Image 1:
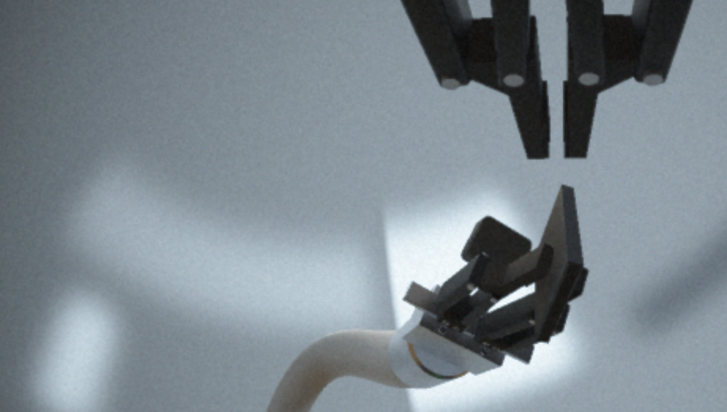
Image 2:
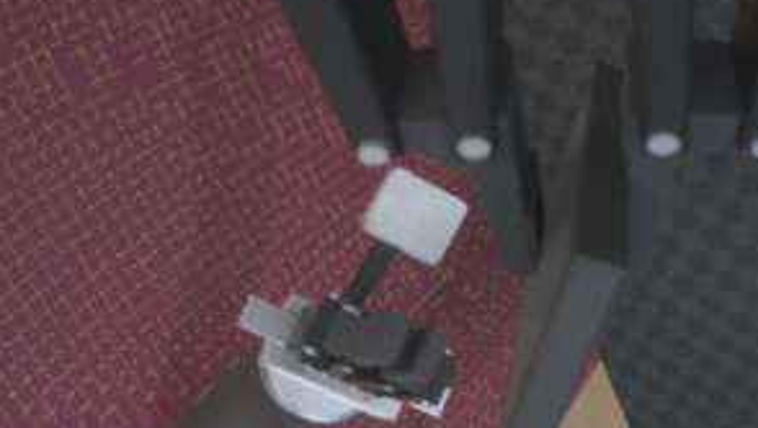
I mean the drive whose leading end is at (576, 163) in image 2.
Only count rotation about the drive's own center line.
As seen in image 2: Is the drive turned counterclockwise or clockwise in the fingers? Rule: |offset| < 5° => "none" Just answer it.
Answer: clockwise
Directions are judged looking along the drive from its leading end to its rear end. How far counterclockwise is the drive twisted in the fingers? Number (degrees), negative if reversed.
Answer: +19
